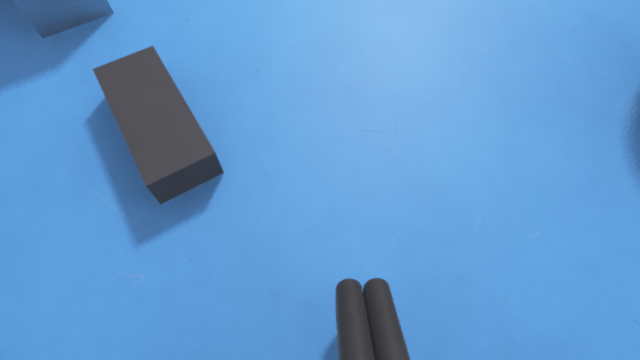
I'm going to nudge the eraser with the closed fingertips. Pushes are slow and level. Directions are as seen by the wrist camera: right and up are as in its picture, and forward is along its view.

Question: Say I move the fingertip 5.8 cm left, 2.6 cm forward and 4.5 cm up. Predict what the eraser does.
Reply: It slides along with almost no turn.
